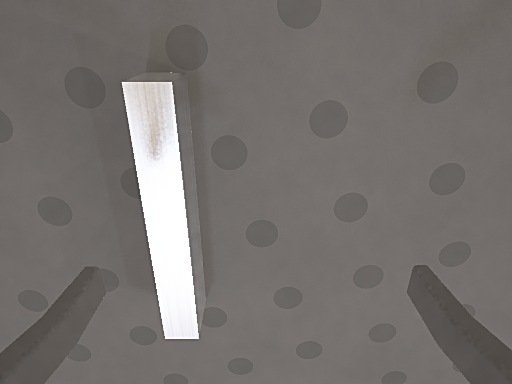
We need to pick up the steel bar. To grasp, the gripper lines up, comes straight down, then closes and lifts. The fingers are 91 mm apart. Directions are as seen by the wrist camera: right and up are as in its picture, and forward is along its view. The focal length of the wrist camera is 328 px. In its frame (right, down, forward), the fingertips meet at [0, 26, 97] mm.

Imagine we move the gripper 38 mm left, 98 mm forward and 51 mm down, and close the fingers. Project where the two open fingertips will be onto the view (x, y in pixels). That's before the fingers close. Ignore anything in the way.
[114, 322] and [268, 322]

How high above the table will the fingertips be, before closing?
5 mm

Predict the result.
The fingers miss it, and close on air.
